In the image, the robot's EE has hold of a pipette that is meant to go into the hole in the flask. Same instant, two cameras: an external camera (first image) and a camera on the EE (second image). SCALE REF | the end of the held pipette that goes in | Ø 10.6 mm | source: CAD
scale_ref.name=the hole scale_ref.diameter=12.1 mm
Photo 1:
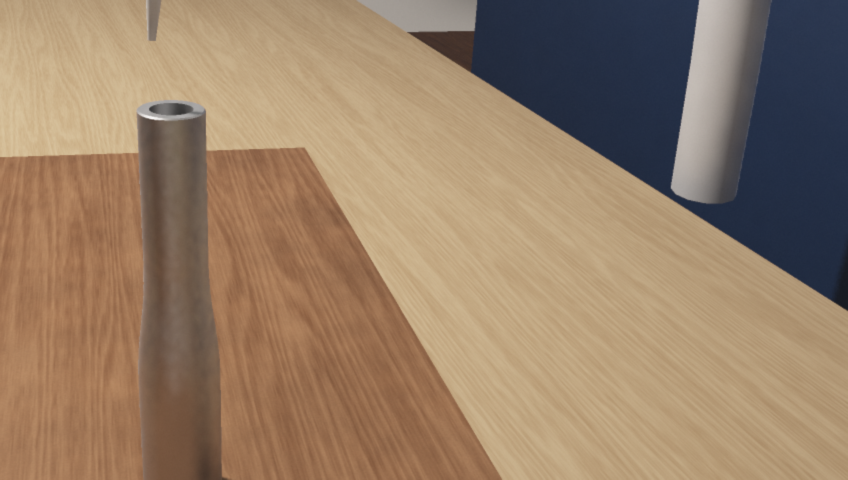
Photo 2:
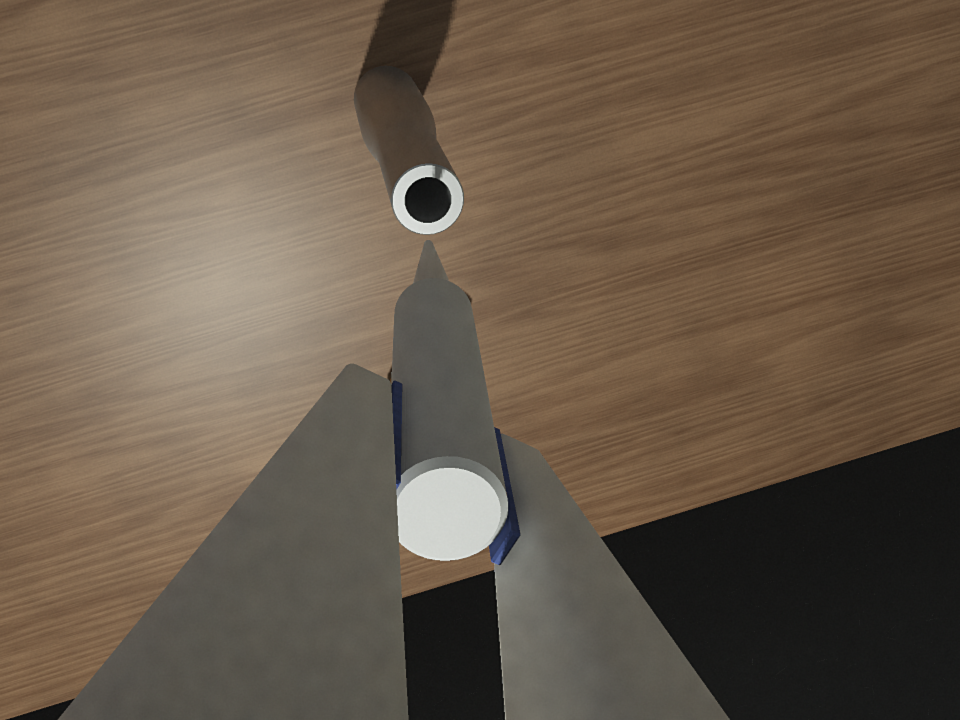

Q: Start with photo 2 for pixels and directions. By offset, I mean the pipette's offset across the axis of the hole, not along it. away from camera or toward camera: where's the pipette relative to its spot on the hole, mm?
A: away from camera, 4.1 mm
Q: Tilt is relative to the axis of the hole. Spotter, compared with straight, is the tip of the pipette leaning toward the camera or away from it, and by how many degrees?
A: Away from the camera, 5°
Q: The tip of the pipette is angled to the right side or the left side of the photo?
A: It is angled to the right side.
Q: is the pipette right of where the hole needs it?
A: no
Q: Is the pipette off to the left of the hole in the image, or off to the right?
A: It's off to the left.
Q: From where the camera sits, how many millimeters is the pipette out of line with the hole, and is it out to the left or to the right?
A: 3.8 mm, to the left
